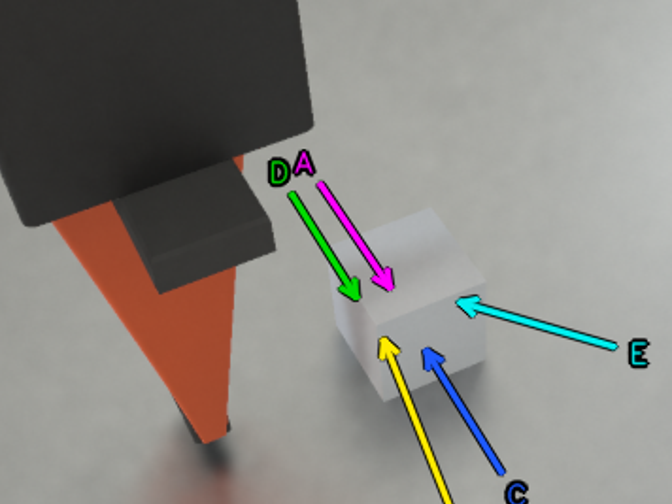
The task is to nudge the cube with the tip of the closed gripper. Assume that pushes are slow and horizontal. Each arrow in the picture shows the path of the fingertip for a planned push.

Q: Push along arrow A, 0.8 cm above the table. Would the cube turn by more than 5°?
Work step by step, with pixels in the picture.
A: The push goes from (320, 184) to (389, 287).
In the picture, it goes mostly down.
The center of mass is at (407, 304). Projected to the push's height, it's at (408, 314).
The push's line passes through the center of mass.
Pushing down, through the center of mass, slides it with almost no turn.
Answer: No.
